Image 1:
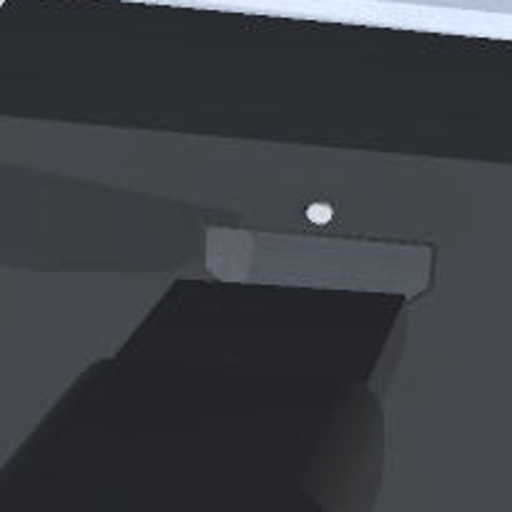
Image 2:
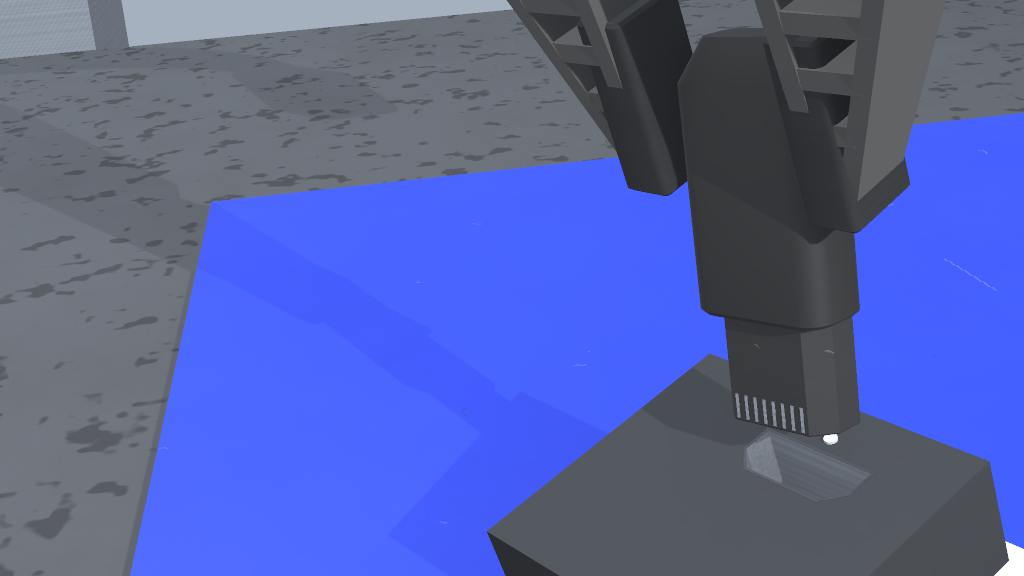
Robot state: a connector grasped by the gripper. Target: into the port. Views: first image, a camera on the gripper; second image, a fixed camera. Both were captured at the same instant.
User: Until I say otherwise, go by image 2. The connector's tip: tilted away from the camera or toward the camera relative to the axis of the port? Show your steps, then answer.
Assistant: If it were straight, the connector would be seen about 53° from end-on
It's seen about 69° from end-on
Its tail end leans 69 - 53 = 16° away from the camera, so its tip points toward the camera
Final answer: Toward
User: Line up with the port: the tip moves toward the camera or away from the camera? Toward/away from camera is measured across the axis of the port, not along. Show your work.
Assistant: Image 2: tip at [788, 419], port at [799, 467]
Image 1: tip at [292, 326], port at [317, 270]
Let g be the gap along the axis, d the offset away from image 2's camera, and s the offset to the right in image 2
s ≈ 0.3 mm
In image 2 it looks 6.6 mm out along the axis: 0.78 g + 0.63 d = 6.6
In image 1 it looks 4.7 mm out along the axis: 0.7 g - 0.36 d - 0.62 s = 4.7
Solving: g = 7.6 mm, d = 1.1 mm
Final answer: Toward
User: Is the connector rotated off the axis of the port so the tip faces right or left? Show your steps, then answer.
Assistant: Tip at [788, 419]
50 mm back along its center line: [755, 53]
If it were straight, that would be at [698, 96]
The difference has a component of 68.2 px right
At about 8.22 px/mm, that's 68.2 / 8.22 = 8.3 mm
Its tail end leans asin(8.3 / 50) = 10° that way, so its tip points left
Final answer: Left
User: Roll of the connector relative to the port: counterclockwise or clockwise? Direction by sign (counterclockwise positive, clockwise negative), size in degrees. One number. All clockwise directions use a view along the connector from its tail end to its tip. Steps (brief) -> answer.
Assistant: Across its tip, its midline runs from [736, 407] to [843, 432]
Matched to the port, that would run from [740, 405] to [839, 434]
So it's rolled about 5° counterclockwise
Final answer: 5
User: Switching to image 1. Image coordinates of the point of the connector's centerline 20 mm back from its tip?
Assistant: [207, 471]
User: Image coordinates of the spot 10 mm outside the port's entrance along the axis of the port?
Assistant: [295, 359]
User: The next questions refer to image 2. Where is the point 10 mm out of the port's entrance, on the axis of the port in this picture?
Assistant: [783, 410]
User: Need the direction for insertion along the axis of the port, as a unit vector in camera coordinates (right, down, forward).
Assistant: [0.30, 0.82, 0.49]
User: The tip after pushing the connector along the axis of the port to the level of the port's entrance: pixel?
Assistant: [800, 461]
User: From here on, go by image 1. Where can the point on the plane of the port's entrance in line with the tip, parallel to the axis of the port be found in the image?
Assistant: [309, 261]
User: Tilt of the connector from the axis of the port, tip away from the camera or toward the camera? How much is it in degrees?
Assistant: Away, 16 degrees
